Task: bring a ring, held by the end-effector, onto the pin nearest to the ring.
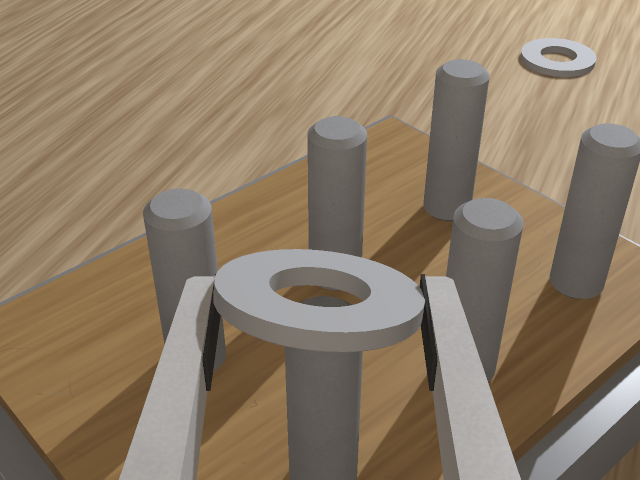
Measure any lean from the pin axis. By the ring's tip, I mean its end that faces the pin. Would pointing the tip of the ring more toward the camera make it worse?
Yes

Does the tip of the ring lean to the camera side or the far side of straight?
It leans to the camera side, by 19°.

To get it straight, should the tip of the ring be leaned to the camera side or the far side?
Lean it 19° to the far side.

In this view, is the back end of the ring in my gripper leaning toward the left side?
No

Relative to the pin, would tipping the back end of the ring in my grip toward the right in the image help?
No

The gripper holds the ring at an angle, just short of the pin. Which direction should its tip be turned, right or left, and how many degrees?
Right, 6 degrees

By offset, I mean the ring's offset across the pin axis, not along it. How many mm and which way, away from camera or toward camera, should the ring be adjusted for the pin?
5 mm away from the camera.

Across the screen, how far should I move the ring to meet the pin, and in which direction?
1 mm to the right
